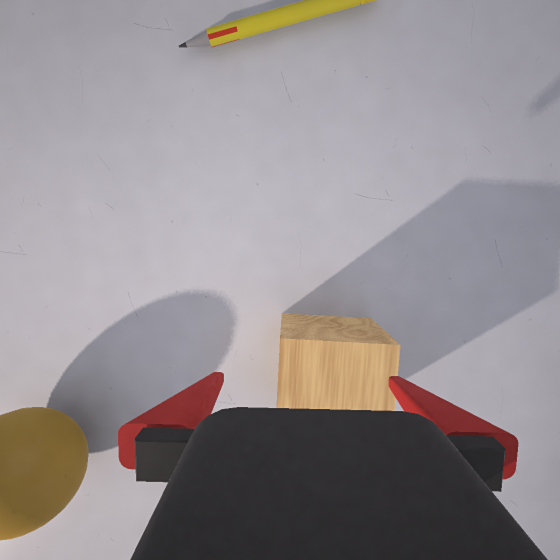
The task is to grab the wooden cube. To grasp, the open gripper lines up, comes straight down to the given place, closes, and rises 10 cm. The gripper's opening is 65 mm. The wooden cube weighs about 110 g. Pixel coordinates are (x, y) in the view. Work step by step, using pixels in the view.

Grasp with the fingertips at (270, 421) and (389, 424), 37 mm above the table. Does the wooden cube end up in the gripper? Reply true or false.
Way in: clear.
The fingers overlap it by 20 mm from their tips.
Width at the pads: 56 mm
Once gripped, the pads press on it head-on.
Weight: about 110 g
Center of mass: (328, 376), 23 mm horizontally from the middle of where it's gripped
The pads can hold that.
Answer: true
